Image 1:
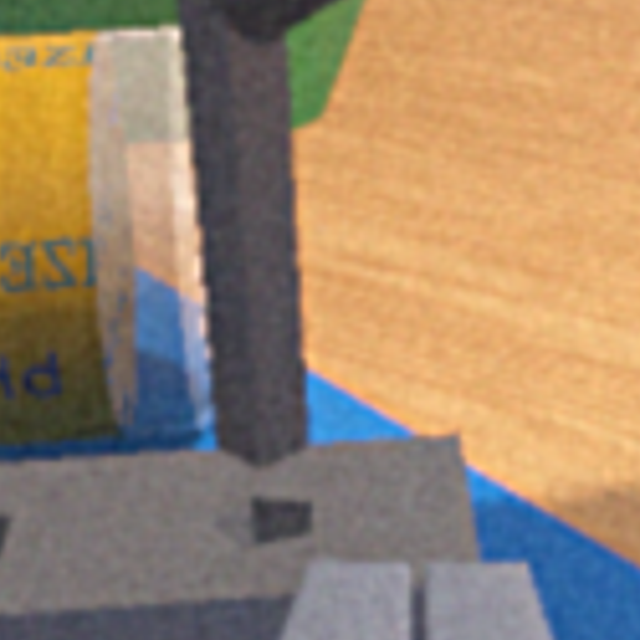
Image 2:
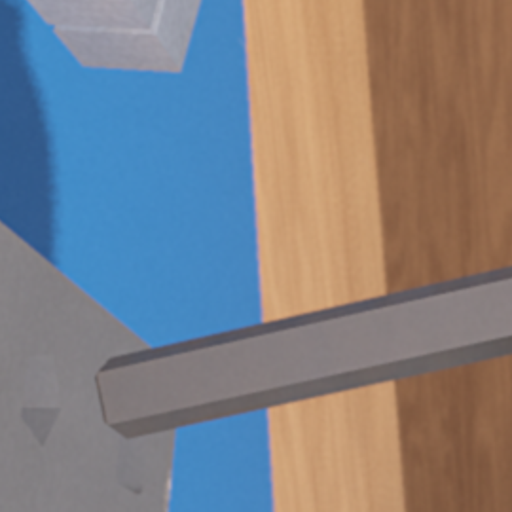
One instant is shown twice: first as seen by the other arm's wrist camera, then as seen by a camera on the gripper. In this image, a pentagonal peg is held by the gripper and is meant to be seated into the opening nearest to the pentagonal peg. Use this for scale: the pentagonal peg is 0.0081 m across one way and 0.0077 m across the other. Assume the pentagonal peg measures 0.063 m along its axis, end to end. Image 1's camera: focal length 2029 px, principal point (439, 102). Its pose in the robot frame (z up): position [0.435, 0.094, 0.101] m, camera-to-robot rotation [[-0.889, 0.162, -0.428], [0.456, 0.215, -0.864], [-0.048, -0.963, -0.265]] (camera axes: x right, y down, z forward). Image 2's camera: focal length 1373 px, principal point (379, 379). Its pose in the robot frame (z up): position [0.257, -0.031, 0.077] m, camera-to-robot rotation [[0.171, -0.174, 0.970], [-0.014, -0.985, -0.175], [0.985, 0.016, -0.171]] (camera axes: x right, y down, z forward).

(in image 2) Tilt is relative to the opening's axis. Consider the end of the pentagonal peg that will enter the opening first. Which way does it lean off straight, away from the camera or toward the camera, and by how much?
Toward the camera, 1.9°
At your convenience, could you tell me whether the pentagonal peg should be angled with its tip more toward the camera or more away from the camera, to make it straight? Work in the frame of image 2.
Away
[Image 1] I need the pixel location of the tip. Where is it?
(264, 442)
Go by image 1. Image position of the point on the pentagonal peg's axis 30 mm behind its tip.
(242, 133)
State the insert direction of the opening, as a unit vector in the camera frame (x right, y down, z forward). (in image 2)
[-0.99, -0.02, 0.17]
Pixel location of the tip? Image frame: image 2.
(109, 399)
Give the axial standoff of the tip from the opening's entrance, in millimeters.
7.1 mm
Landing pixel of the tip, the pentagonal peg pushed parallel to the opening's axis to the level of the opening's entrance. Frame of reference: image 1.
(270, 519)
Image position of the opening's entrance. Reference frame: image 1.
(265, 520)
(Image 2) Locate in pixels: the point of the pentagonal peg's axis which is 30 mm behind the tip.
(413, 331)
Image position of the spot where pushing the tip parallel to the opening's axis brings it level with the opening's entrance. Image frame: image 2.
(39, 398)
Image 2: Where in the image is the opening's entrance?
(41, 396)
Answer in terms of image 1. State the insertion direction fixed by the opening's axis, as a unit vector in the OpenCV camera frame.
[0.05, 0.96, 0.26]
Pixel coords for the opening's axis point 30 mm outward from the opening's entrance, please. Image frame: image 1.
(239, 185)
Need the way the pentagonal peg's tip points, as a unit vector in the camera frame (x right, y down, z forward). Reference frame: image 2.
[-0.97, 0.21, 0.13]
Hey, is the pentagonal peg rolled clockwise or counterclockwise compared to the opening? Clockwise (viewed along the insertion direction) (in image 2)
Counterclockwise
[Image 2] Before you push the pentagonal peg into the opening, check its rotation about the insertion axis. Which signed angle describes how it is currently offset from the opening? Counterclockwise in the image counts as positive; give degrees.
+14.2°
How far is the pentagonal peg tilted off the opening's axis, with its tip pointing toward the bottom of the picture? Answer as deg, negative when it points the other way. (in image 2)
13.3
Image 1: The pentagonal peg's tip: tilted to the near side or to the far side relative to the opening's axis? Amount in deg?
Far side, 13.4°
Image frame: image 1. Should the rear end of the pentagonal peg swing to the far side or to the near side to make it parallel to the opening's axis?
Far side
